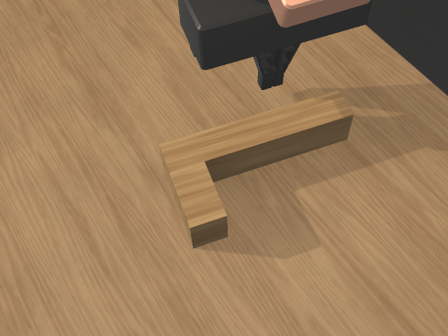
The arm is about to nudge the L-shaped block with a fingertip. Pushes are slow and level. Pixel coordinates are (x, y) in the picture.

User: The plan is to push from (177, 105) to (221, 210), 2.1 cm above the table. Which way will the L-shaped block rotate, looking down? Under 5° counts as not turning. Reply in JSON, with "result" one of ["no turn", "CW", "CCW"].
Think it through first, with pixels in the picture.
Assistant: In the picture, it goes mostly down.
The center of mass is at (243, 156).
The push's line passes left of the center of mass.
Pushing down, left of the center of mass, turns it counterclockwise.
Answer: {"result": "CCW"}
